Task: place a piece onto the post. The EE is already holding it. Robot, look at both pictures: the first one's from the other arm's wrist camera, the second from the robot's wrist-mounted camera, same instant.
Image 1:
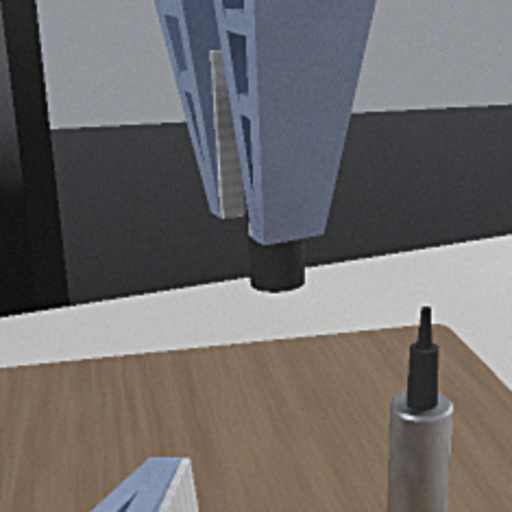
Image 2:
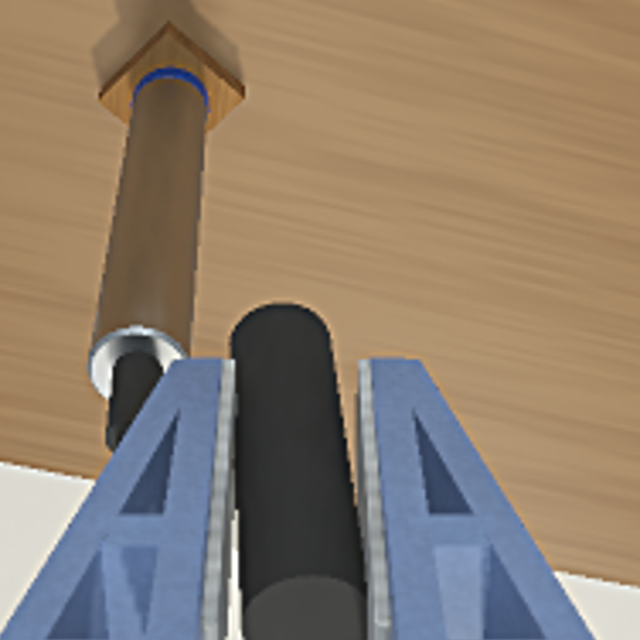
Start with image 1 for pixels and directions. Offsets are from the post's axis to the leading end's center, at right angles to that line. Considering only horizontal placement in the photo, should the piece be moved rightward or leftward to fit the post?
It should be moved rightward.
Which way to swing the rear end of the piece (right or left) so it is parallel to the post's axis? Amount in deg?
Right, 2 degrees
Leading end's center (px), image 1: [277, 284]
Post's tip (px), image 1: [426, 307]
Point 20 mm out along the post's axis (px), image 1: [430, 209]
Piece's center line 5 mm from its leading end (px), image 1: [276, 259]
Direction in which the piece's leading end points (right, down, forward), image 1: [-0.01, 0.94, 0.33]
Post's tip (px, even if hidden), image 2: [123, 491]
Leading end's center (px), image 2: [279, 343]
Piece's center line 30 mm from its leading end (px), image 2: [301, 563]
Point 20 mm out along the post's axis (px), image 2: [106, 635]
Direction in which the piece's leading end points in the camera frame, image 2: [-0.07, -0.46, 0.89]
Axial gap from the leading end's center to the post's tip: 3.4 mm
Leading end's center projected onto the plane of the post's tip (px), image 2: [279, 323]
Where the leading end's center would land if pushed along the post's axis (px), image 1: [278, 300]
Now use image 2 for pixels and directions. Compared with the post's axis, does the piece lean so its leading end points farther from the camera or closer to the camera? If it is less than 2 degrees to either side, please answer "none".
none
